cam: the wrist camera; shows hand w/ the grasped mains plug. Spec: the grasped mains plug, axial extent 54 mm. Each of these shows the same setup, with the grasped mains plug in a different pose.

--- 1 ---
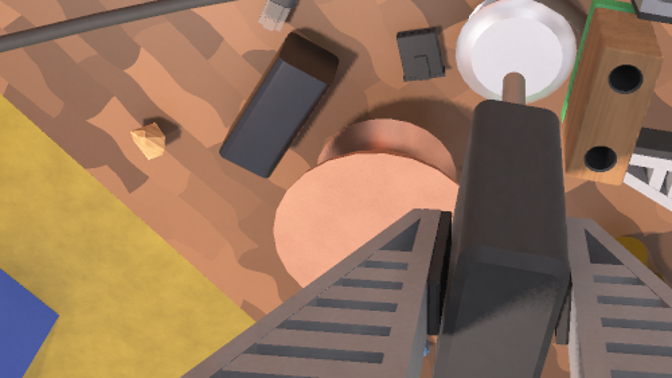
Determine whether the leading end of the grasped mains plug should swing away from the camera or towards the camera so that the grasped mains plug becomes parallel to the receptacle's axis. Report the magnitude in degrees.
0 deg

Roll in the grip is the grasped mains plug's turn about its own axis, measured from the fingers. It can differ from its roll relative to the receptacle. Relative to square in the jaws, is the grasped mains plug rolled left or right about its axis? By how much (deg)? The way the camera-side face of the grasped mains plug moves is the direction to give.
right, 8 deg

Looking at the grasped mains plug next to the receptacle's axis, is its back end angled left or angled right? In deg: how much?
0 deg

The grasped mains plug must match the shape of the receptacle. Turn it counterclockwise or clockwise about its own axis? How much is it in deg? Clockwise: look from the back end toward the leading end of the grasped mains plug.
clockwise, 1 deg

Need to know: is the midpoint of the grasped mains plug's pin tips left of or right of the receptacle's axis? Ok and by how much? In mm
left, 20.8 mm

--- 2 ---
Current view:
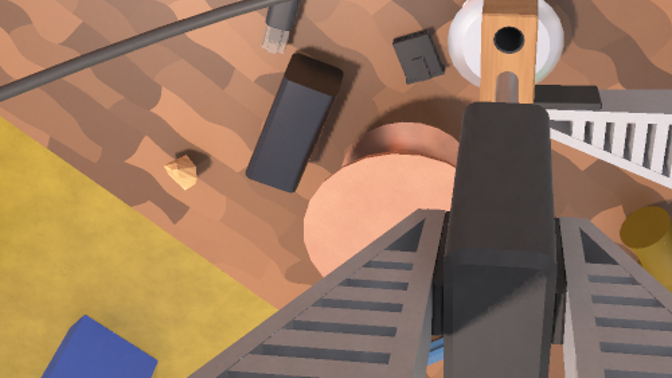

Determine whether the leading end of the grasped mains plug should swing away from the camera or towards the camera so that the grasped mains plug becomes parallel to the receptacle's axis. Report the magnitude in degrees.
0 deg

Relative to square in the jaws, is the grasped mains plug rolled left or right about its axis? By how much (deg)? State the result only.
0 deg

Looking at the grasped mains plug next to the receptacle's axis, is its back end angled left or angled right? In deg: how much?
0 deg

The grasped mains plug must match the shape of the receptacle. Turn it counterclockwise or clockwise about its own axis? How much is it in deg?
0 deg

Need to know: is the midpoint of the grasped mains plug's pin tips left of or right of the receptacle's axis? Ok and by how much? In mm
0.0 mm

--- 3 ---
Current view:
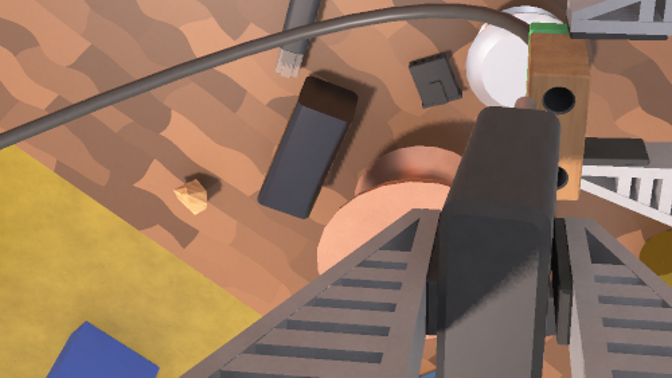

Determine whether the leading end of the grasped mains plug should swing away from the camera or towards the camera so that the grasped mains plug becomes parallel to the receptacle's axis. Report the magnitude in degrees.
towards, 12 deg

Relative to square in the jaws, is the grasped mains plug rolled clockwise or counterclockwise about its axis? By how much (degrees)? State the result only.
clockwise, 1 deg

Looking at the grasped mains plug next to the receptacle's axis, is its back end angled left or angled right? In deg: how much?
left, 4 deg

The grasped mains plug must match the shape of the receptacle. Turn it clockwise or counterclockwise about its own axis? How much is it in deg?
0 deg

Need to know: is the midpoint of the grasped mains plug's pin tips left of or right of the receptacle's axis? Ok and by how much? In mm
left, 6.6 mm

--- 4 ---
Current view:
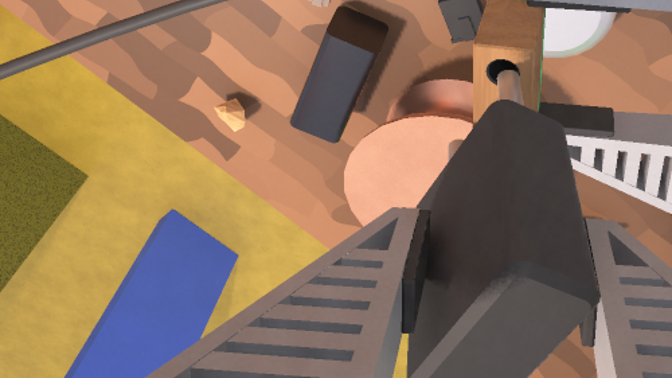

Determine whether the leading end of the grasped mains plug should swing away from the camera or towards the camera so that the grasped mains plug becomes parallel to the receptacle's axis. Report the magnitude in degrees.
towards, 5 deg

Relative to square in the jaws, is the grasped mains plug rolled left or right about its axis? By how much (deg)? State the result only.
right, 30 deg

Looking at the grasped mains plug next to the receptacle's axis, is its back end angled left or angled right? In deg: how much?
right, 11 deg

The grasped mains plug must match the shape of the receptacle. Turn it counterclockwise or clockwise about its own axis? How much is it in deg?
counterclockwise, 30 deg

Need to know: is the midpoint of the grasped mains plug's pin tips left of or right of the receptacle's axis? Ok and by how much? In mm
left, 3.6 mm

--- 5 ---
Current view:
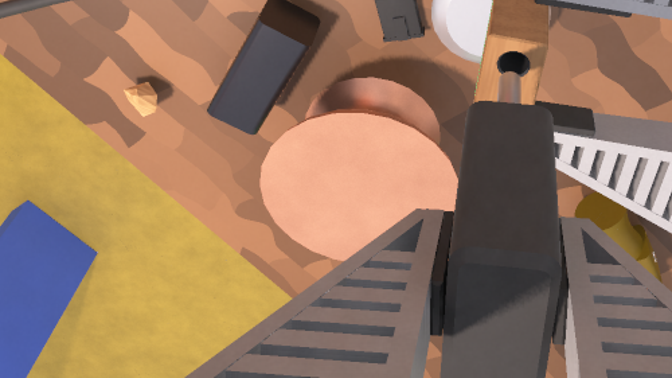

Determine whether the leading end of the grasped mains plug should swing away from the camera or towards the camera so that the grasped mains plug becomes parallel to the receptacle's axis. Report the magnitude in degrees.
towards, 4 deg

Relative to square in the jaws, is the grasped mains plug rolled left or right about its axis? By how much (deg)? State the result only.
right, 3 deg

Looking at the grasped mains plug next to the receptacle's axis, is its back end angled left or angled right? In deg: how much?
right, 2 deg

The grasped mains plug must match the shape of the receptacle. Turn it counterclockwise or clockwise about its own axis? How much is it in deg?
clockwise, 5 deg

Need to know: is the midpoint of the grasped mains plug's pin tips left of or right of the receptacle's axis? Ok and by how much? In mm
right, 0.5 mm
